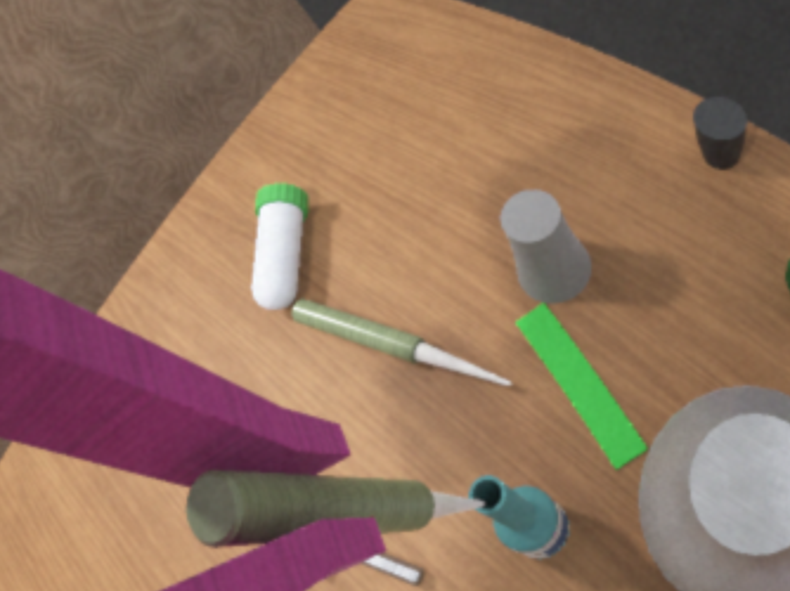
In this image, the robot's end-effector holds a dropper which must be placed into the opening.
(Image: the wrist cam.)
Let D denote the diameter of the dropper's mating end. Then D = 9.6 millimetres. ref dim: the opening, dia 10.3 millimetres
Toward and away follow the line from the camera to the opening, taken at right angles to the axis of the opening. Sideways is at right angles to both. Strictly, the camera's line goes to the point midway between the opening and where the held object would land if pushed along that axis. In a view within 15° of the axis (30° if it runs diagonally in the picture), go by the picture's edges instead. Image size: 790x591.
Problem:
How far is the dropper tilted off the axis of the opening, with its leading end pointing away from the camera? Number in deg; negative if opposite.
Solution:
0

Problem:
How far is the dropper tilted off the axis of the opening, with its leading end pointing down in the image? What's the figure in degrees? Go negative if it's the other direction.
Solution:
-11

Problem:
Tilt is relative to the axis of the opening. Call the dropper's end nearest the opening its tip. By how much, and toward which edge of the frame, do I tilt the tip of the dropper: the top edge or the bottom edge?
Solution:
11° toward the bottom edge
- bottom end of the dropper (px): [481, 503]
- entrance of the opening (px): [487, 494]
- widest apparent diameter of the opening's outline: 31 px
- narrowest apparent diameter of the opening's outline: 29 px
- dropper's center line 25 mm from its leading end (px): [451, 504]
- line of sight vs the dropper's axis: 21 deg

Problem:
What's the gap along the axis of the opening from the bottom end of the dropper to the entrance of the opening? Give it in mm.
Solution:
Can't tell exactly from this far: roughly 0 to 4 mm. A closer look would settle it.
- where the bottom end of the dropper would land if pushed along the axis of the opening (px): [481, 504]
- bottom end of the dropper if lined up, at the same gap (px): [486, 494]
